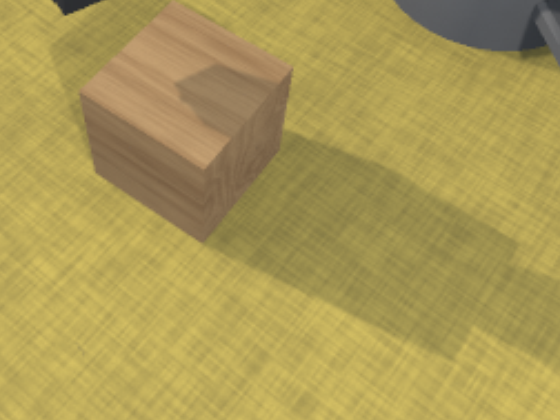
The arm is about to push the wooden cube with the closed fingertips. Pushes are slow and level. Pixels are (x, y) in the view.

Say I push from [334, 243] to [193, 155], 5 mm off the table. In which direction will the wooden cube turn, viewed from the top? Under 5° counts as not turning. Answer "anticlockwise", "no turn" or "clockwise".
no turn

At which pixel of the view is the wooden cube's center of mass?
[187, 123]
